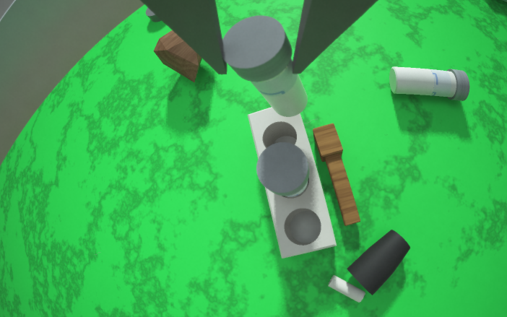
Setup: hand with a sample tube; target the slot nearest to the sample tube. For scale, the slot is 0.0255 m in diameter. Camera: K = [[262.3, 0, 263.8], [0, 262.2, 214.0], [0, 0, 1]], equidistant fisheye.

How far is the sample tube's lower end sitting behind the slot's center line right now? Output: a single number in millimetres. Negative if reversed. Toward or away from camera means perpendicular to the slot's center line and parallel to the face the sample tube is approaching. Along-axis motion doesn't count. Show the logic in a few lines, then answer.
Tip at (289, 100), slot at (279, 137)
Gap along the axis ≈ 23.0 mm
Pushed straight in, it lands at (294, 114)
Its miss has a component of 16.1 px away from the viewer
Scale that way ≈ 1.23 px/mm
Offset = 16.1 / 1.23 = 13.1 mm
Answer: +13.1
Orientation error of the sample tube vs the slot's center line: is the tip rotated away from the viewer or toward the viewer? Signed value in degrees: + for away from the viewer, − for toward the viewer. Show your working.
If it were straight, the sample tube would be seen about 29° from end-on
It's seen about 26° from end-on
Its upper end leans 29 - 26 = 3° toward the viewer, so its tip points away from the viewer
Answer: +3
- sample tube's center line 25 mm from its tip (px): (280, 84)
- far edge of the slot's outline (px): (274, 122)
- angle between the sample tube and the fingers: 19 degrees
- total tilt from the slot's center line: 7 degrees
